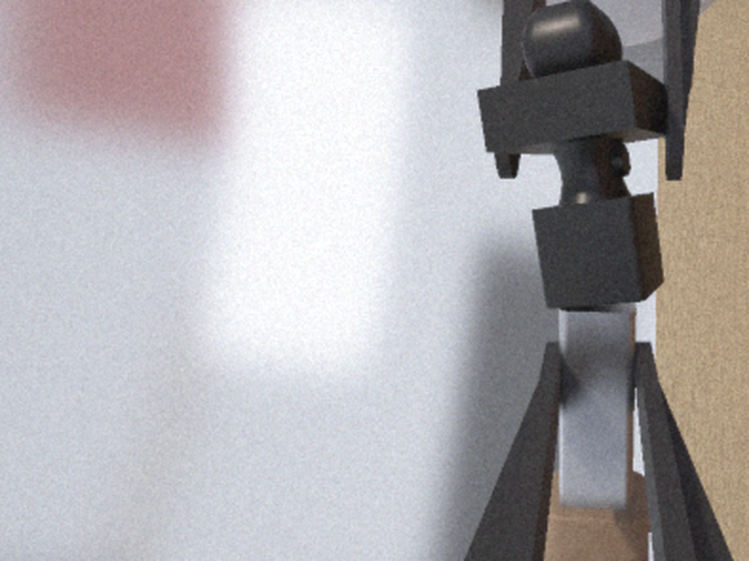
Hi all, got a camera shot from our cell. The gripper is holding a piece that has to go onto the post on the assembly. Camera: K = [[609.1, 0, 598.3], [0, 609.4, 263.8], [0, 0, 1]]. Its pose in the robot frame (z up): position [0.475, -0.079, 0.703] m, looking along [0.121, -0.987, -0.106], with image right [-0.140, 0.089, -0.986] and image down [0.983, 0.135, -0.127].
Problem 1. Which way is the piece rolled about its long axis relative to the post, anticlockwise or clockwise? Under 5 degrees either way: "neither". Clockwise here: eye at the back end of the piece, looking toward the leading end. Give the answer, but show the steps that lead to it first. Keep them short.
Across its leading end, its midline runs from x=561, y=298 to x=656, y=291
Matched to the post, that would run from x=558, y=301 to x=657, y=288
So it's rolled about 14° clockwise
So: Clockwise
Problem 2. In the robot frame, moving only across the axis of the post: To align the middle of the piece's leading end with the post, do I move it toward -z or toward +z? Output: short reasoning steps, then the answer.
Move to the right ≈ -1.6 mm, along [-0.13, 0.10, -0.99]
Move further from the camera ≈ -0.8 mm, along [-0.01, -1.00, -0.10]
z: -1.6 × -0.99 + -0.8 × -0.1 = 1.7 mm
So: +z
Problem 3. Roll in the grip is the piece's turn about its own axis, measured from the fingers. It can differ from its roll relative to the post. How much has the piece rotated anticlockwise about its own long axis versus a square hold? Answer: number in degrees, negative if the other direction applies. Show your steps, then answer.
Across its leading end, its midline runs from x=561, y=298 to x=656, y=291
Square in the fingers, that would run from x=558, y=301 to x=657, y=288
So it's rolled about 14° clockwise
So: -14
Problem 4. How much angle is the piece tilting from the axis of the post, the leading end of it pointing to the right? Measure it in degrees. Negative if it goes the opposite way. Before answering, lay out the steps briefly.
Leading end at x=607, y=295
50 mm back along its center line: x=571, y=30
If it were straight, that would be at x=611, y=27
The difference has a component of 39.7 px to the left
At about 5.42 px/mm, that's 39.7 / 5.42 = 7.3 mm
Its back end leans asin(7.3 / 50) = 8° that way, so its leading end points to the right
So: 8
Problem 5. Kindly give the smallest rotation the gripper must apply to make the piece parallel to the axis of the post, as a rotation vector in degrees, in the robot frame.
[0, -8, -2]
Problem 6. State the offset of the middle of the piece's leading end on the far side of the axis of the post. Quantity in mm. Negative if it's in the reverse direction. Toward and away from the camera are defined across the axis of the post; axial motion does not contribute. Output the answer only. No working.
0.8
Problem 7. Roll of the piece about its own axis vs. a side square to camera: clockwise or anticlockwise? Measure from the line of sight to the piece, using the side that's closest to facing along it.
Clockwise
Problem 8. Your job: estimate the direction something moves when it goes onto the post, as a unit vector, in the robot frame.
[0.99, 0.00, -0.13]
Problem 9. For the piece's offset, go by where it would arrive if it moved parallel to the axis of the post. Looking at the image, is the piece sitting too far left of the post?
No
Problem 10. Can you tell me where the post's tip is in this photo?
x=599, y=304
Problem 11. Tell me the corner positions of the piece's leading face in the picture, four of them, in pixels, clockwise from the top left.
x=543, y=309, x=577, y=289, x=665, y=281, x=645, y=301
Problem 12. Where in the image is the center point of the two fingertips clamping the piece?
x=588, y=170
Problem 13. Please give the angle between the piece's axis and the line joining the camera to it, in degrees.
80 degrees
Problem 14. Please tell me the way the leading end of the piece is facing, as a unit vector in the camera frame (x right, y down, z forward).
[0.14, 0.98, 0.12]
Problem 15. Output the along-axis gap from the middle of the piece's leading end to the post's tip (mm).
1.7 mm
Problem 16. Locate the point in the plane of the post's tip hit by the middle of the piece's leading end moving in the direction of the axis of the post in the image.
x=607, y=303
